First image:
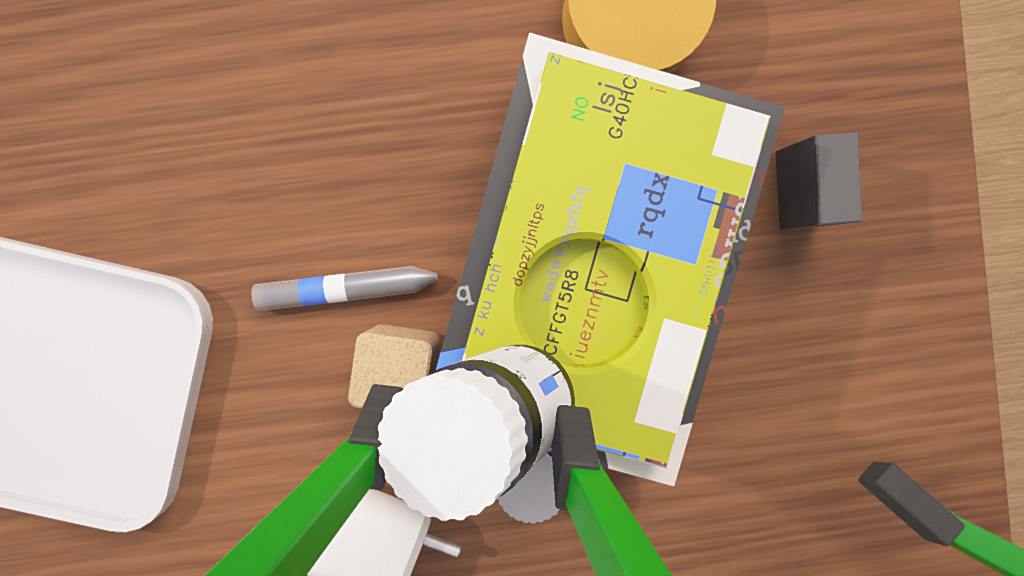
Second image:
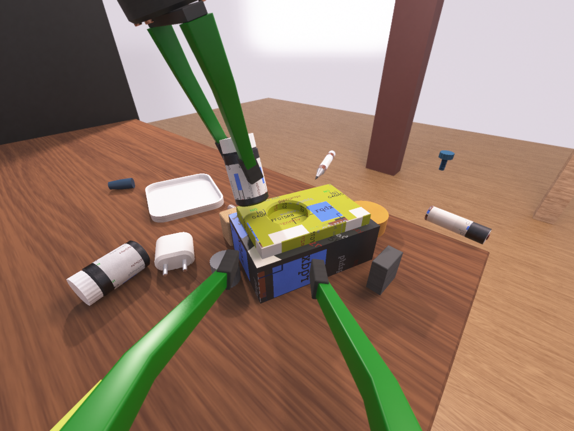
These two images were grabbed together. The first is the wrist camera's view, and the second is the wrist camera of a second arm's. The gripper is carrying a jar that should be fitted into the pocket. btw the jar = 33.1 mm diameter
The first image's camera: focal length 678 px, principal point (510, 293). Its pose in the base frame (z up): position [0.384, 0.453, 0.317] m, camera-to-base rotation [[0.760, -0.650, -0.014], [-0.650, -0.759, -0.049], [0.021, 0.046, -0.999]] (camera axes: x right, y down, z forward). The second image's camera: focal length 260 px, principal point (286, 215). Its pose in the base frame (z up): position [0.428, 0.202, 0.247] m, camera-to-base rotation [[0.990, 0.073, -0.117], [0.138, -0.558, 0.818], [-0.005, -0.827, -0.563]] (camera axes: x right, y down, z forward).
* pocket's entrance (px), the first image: (585, 303)
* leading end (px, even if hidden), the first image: (522, 397)
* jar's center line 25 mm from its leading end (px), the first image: (497, 414)
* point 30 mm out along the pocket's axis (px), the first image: (599, 310)
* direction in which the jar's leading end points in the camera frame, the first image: [0.29, -0.03, 0.96]
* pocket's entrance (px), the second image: (287, 211)
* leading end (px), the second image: (252, 201)
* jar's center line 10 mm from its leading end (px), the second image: (250, 191)
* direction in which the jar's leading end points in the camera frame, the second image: [0.20, 0.92, 0.33]
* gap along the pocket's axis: 14.2 mm
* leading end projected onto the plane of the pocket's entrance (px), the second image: (254, 213)
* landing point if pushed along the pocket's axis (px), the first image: (521, 389)
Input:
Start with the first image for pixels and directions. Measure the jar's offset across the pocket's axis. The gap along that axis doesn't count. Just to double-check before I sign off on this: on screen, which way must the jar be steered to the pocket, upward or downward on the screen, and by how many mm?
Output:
Upward, 27.8 mm
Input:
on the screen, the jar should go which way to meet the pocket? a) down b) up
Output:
b
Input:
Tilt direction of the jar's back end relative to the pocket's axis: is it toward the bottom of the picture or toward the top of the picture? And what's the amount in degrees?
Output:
up, 1 degree
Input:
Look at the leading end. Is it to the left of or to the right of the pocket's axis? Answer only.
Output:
left
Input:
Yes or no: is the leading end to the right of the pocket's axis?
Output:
no
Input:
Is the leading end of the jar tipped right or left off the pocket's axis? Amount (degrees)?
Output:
right, 18 degrees
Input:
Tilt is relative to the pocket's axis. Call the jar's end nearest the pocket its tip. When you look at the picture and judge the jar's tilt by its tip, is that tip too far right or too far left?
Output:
The tip is too far right.
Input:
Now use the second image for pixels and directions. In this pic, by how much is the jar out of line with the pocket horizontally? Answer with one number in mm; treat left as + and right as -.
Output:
+34.6 mm
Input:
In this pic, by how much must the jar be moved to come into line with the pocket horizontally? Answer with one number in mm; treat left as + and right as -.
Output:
-34.6 mm
